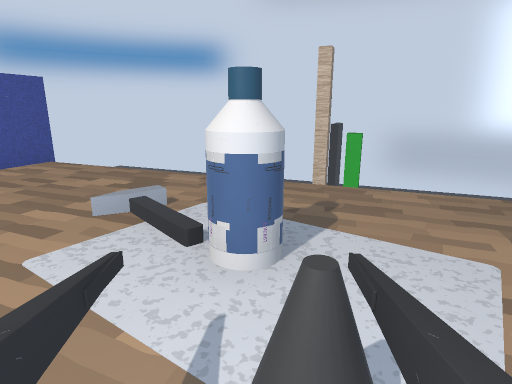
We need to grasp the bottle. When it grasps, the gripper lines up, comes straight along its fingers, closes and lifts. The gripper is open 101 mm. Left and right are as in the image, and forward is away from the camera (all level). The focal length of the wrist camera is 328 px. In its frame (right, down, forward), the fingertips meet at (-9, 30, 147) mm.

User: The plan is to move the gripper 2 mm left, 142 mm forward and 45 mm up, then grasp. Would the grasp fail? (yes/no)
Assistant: no
